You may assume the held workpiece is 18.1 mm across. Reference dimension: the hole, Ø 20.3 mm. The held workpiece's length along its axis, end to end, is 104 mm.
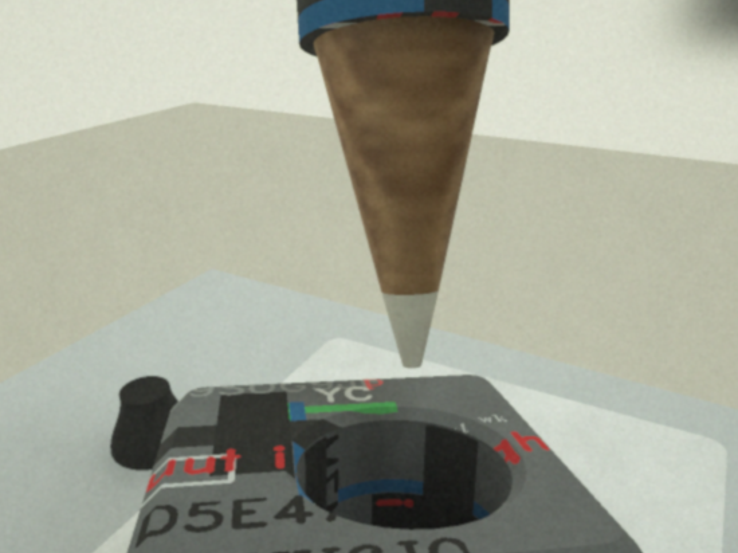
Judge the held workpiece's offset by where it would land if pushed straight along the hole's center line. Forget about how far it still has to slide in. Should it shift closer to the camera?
Yes
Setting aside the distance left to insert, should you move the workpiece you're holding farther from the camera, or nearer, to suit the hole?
Nearer
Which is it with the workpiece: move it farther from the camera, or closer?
Move it closer to the camera, 3.3 mm.
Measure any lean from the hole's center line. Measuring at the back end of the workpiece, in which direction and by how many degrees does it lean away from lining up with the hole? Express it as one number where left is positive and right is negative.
+4°
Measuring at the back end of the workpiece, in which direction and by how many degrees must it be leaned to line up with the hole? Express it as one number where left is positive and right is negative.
-4°
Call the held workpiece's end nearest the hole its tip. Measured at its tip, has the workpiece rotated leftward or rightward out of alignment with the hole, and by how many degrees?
Rightward, 4°
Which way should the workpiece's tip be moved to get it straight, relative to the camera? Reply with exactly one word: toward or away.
away
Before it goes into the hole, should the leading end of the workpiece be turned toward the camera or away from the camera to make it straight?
away
